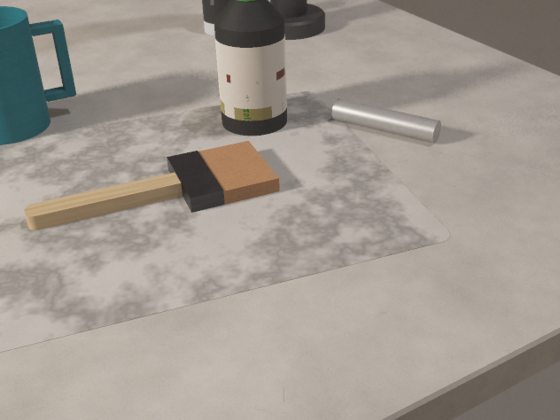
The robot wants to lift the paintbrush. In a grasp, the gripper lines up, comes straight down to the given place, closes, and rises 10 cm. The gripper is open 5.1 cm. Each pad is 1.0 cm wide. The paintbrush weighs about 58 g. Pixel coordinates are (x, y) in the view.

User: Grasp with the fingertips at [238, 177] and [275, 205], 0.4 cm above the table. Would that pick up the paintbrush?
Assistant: No
